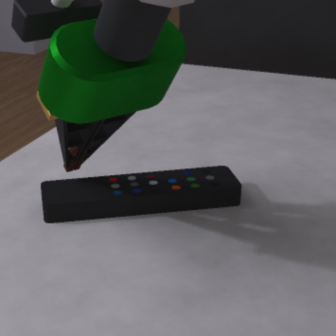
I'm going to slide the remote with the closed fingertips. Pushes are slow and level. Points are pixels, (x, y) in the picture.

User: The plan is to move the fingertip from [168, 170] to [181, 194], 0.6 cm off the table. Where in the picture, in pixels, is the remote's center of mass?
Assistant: [139, 193]

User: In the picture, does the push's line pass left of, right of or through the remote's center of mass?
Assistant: Right of it

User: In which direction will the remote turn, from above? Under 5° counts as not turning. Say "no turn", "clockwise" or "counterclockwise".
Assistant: clockwise
